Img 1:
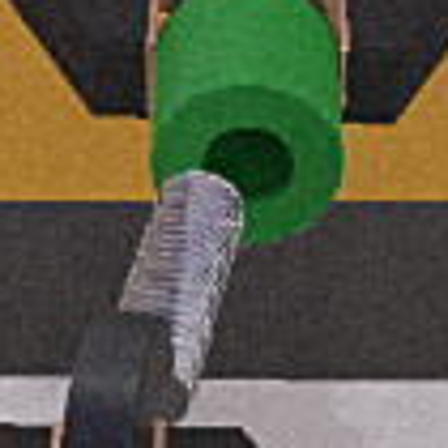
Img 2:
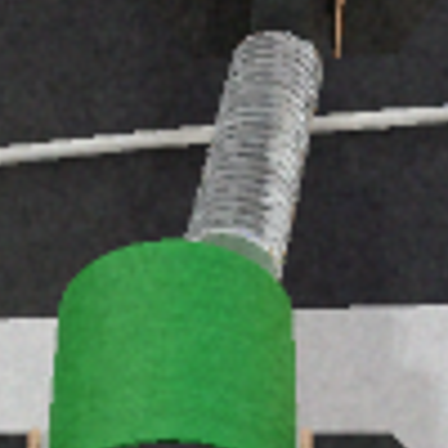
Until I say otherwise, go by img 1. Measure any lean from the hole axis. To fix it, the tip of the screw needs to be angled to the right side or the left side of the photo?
It needs to be angled to the left side.

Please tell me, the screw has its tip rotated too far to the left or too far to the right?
Too far to the right.

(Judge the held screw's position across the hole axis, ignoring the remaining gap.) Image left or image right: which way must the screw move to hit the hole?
Image right

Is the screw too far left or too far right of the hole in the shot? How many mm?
Left, 5.1 mm
